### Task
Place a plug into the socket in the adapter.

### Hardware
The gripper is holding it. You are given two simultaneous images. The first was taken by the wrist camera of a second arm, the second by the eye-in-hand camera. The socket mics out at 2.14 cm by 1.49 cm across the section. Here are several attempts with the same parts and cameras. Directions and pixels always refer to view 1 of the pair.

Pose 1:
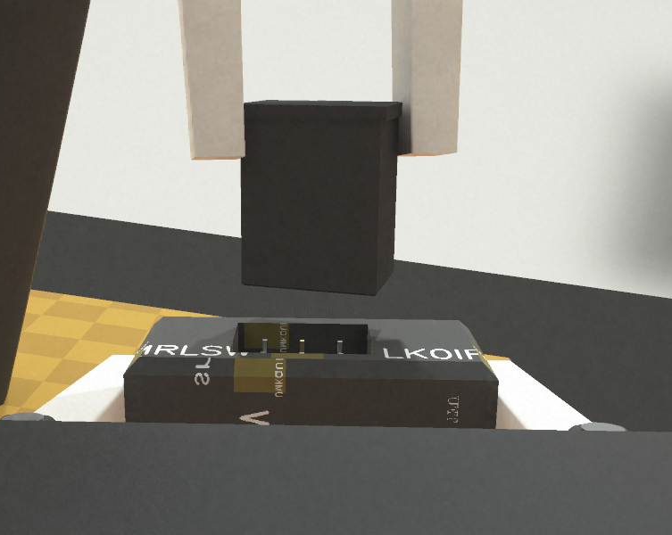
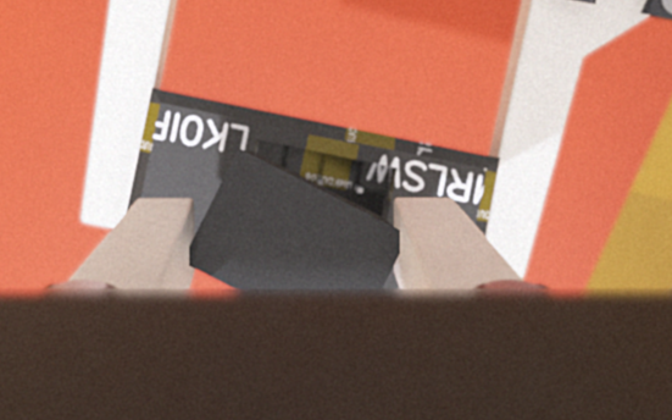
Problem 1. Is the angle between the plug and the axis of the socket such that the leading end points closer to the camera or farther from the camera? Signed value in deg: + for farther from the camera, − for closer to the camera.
0

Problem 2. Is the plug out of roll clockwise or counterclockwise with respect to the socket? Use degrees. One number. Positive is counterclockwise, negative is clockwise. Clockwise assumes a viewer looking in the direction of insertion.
-15

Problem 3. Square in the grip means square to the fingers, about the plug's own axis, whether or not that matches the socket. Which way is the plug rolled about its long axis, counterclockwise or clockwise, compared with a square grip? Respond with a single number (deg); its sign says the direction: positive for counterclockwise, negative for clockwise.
-27
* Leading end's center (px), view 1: (319, 279)
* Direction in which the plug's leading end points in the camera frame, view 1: [0.00, 0.97, 0.23]

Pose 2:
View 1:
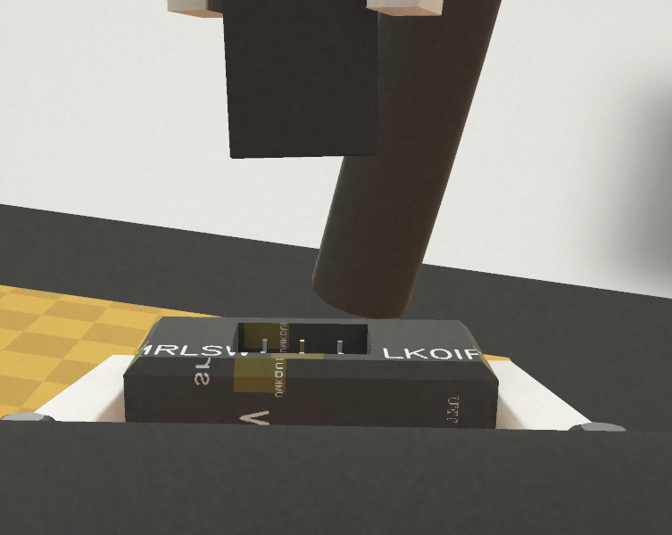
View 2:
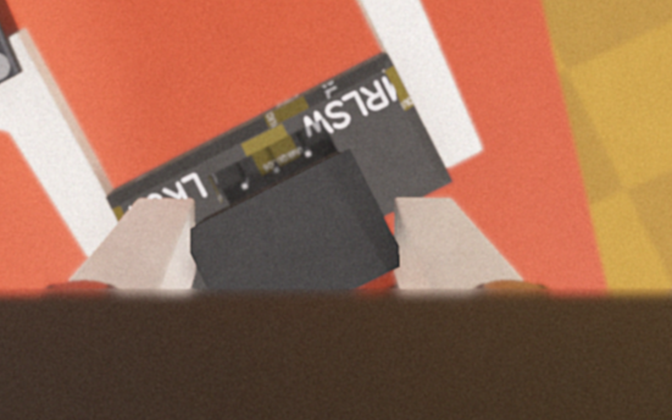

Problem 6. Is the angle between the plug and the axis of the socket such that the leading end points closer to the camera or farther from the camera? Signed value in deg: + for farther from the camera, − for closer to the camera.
5

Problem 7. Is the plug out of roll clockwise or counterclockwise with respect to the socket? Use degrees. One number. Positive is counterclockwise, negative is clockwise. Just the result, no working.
0

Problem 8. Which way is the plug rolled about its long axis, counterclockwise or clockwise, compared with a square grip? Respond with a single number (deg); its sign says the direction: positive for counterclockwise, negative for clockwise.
26
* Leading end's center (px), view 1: (304, 147)
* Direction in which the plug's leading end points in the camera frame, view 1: [0.03, 0.95, 0.32]

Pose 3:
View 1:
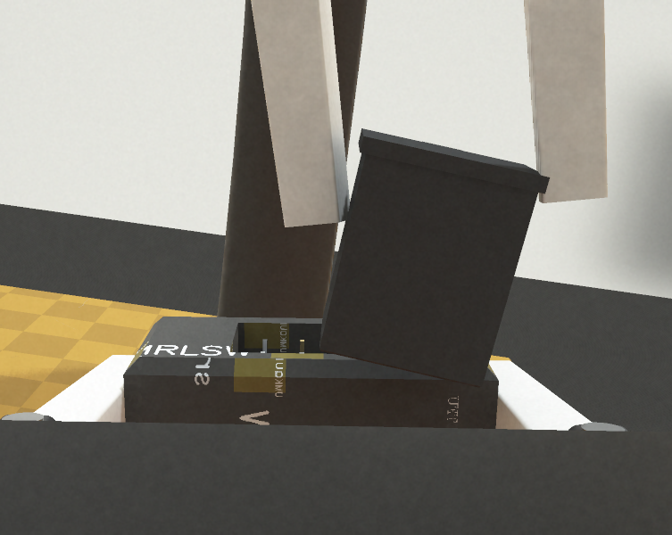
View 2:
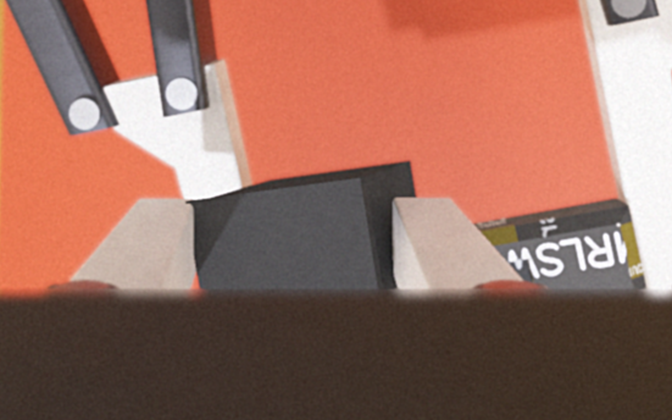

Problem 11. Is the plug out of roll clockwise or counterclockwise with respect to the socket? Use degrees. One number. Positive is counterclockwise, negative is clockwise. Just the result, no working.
-2

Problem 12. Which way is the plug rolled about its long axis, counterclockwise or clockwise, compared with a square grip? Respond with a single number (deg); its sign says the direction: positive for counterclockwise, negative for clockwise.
9
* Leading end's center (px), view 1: (396, 351)
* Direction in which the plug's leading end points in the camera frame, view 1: [-0.21, 0.95, 0.23]
